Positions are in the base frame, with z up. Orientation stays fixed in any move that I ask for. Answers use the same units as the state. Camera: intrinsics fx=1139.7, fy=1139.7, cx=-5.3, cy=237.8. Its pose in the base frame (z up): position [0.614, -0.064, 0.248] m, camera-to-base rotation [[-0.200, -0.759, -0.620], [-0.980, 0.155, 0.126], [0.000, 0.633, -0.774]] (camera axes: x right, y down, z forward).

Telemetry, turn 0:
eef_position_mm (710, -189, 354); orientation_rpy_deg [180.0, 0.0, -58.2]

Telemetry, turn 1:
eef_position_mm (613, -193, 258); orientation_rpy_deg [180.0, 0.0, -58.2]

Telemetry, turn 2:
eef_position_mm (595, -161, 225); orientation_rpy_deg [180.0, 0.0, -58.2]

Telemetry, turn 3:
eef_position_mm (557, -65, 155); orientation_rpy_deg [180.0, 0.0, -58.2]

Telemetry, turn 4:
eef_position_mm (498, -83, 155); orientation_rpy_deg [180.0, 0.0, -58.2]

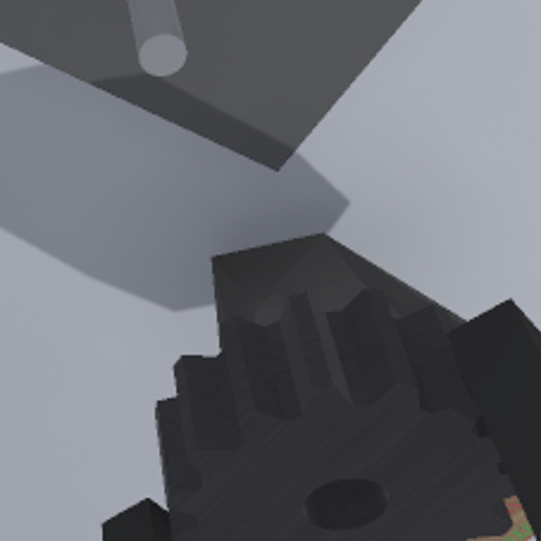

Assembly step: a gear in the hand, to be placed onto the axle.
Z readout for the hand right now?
155 mm
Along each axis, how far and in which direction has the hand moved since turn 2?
(-97, 78, -70)
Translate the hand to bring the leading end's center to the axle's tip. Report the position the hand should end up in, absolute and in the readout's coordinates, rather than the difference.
(501, -73, 67)
